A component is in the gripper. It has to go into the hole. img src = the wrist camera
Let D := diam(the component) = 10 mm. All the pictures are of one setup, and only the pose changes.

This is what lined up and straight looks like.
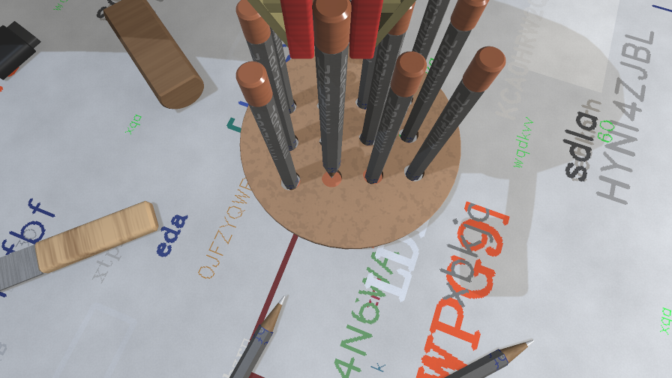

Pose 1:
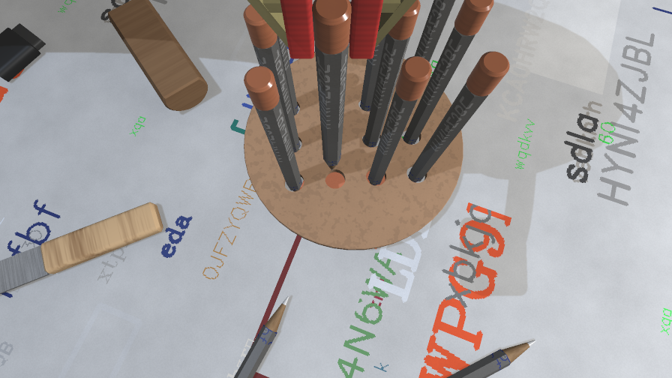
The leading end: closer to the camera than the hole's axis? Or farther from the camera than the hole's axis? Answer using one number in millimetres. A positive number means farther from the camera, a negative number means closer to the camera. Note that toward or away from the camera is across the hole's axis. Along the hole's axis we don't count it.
5
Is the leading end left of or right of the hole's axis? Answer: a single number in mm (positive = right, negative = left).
-2

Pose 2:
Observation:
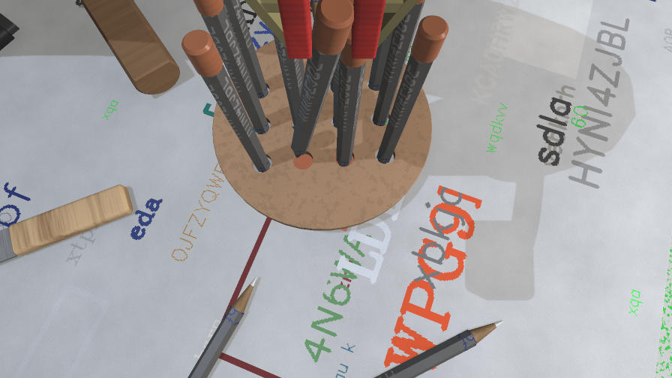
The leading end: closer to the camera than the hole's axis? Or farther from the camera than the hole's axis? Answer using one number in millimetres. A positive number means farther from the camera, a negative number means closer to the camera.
2
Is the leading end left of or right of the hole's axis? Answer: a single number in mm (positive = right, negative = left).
-3
